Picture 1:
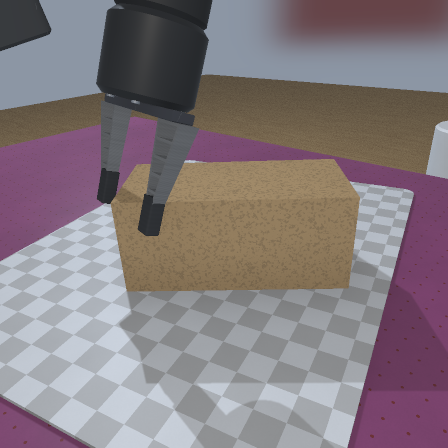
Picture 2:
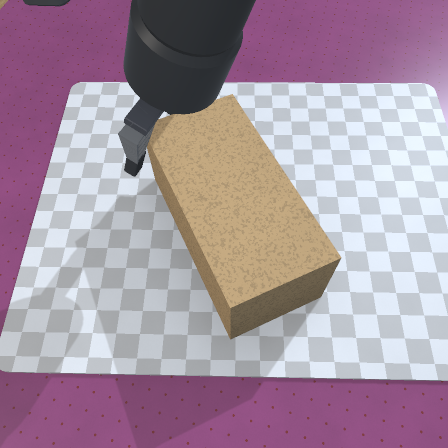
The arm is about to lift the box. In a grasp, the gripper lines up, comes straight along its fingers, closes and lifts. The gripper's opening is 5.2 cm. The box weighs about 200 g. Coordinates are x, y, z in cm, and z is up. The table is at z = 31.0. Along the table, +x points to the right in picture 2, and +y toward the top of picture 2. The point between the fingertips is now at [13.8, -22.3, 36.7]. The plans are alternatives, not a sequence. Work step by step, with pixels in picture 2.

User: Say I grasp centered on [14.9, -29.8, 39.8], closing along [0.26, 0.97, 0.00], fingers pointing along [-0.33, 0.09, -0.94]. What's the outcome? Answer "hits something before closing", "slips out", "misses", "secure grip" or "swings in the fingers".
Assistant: Open fingertips: [138, 231] and [167, 163]
Their height above the table: 8.8 cm
Way in: clear.
Between the pads: nothing. They close 5.3 cm to the side of it.
Answer: misses

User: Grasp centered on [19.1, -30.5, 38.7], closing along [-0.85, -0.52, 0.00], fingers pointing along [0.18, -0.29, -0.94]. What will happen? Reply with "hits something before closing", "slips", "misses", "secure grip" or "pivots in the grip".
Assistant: Open fingertips: [186, 234] and [256, 196]
Their height above the table: 7.7 cm
Way in: clear.
Between the pads: nothing. They close 0.8 cm short of it.
Answer: misses
